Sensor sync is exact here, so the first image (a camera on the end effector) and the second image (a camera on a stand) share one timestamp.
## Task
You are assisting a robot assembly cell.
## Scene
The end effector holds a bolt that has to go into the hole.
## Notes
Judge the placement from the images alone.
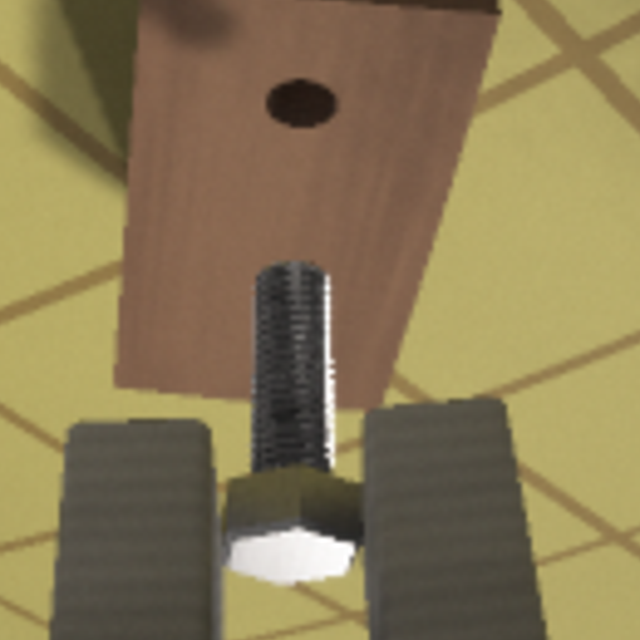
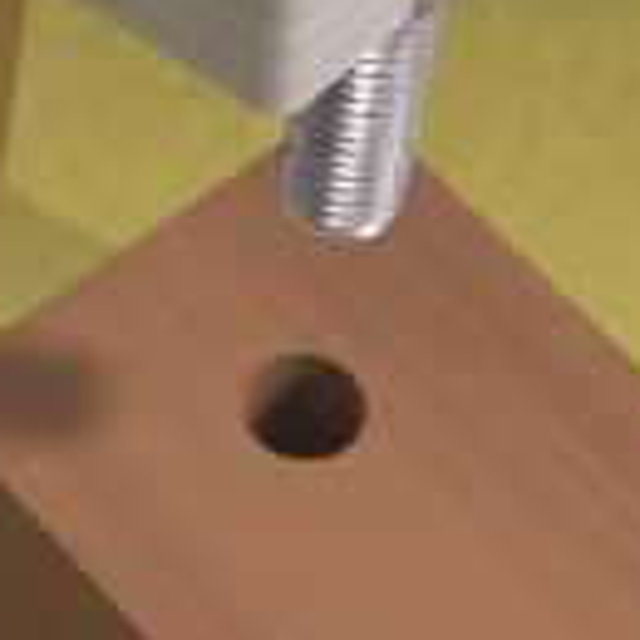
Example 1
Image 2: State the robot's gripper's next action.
It's lined up and straight, so slide it straight in.
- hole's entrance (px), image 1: [301, 104]
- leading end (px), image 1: [291, 279]
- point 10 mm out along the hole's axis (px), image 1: [296, 192]
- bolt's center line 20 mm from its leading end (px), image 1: [290, 501]
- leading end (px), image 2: [338, 191]
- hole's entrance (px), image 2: [304, 407]
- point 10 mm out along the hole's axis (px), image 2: [320, 296]
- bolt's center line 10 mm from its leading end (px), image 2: [365, 58]
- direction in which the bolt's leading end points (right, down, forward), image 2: [-0.07, 0.66, 0.75]
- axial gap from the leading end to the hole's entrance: 19 mm
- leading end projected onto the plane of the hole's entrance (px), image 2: [306, 408]
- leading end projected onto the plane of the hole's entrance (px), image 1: [301, 105]
